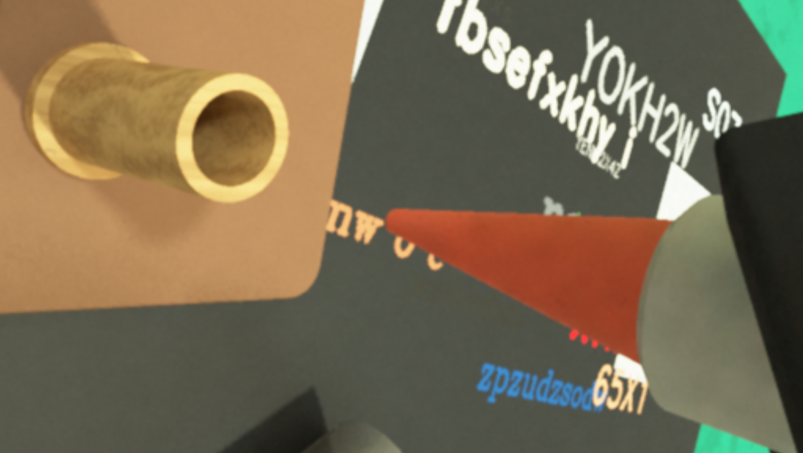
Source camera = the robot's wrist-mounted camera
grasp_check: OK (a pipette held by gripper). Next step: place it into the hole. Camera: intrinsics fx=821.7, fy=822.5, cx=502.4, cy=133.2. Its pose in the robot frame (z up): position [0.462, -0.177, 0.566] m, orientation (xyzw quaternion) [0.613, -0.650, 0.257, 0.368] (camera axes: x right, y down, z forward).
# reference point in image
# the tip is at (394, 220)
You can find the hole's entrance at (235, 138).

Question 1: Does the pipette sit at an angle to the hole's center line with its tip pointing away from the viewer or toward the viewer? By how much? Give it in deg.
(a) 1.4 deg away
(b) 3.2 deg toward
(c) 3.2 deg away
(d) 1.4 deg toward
c
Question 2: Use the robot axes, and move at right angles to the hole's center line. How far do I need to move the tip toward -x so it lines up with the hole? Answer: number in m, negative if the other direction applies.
-0.0033
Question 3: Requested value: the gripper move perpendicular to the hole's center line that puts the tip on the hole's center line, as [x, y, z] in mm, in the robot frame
[3.3, -5.0, 0.0]
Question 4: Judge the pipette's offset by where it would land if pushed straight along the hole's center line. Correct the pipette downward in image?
No
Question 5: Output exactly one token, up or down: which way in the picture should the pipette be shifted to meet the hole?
up
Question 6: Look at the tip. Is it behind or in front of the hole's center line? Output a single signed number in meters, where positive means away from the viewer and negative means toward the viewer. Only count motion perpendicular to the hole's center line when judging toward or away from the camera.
-0.0037
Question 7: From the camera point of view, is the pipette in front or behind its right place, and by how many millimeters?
In front, 3.7 mm
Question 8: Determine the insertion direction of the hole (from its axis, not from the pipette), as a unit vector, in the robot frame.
[0.00, 0.00, -1.00]
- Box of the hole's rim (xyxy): [191, 89, 275, 186]
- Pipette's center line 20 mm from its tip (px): (568, 267)
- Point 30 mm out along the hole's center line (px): (418, 175)
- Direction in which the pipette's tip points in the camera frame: [-0.76, -0.11, 0.64]
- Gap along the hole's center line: 0.0316 m
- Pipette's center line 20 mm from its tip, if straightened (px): (576, 267)
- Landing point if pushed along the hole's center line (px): (199, 171)
